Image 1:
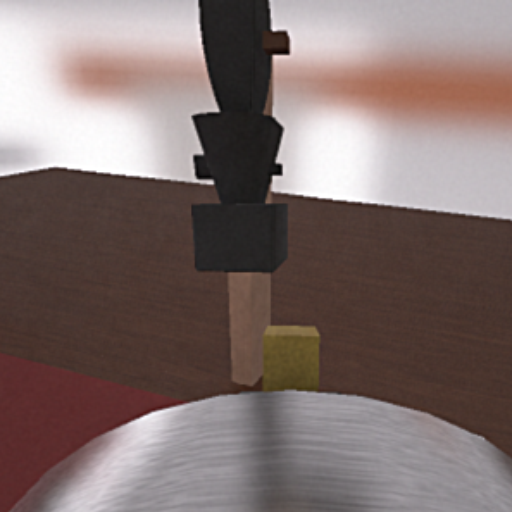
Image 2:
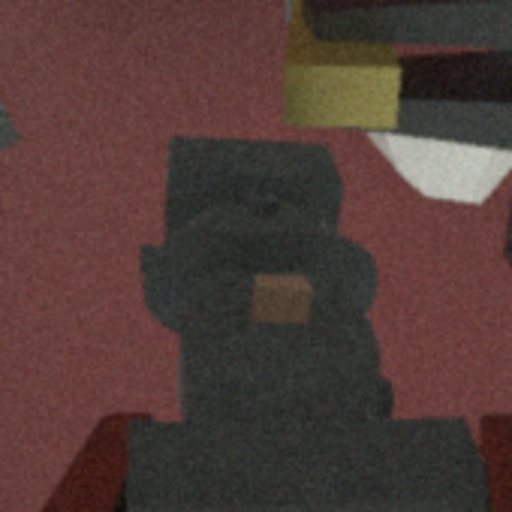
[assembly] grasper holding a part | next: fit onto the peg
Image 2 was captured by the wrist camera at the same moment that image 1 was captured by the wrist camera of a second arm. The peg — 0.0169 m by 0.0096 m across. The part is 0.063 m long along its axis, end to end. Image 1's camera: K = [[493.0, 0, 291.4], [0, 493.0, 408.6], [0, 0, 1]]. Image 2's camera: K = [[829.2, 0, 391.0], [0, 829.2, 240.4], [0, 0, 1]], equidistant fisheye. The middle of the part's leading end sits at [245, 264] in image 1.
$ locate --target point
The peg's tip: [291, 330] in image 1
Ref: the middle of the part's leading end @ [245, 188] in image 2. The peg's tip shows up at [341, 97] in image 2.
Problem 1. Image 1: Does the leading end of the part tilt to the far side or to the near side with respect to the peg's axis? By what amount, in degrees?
Far side, 8 degrees
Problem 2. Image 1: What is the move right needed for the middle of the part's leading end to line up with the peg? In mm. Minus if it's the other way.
9
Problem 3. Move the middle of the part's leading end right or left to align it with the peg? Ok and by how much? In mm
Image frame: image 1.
Right, 9 mm
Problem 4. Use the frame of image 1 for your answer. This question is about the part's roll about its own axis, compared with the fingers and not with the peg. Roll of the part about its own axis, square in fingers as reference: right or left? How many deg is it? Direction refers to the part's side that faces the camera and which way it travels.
Left, 11 degrees
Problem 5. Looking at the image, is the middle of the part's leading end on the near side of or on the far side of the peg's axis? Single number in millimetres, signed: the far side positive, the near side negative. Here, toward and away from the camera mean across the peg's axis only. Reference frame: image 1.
14
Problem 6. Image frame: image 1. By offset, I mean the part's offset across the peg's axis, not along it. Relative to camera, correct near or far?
Near
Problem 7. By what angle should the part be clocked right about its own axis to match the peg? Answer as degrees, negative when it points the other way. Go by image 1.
6
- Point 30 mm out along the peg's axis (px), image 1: [292, 152]
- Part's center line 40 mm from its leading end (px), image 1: [238, 26]
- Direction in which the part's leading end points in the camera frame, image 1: [-0.01, 0.92, 0.39]
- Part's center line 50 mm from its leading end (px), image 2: [289, 437]
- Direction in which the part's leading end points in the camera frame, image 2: [-0.23, -0.50, 0.84]
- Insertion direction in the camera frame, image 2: [-0.08, -0.51, 0.86]
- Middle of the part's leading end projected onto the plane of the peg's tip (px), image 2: [251, 153]
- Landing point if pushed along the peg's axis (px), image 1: [246, 323]
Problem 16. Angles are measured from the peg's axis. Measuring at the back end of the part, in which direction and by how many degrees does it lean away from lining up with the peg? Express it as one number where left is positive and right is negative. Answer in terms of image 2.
-8°
